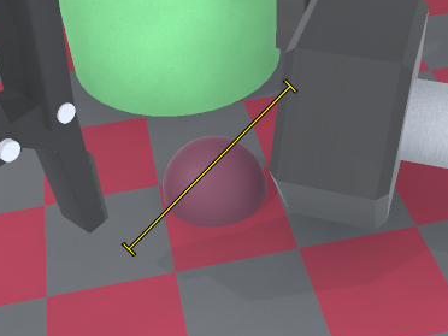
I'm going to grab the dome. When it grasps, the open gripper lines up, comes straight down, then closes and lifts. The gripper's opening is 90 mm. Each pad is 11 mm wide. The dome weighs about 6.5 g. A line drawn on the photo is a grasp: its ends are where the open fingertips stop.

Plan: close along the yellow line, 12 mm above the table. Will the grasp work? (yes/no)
no
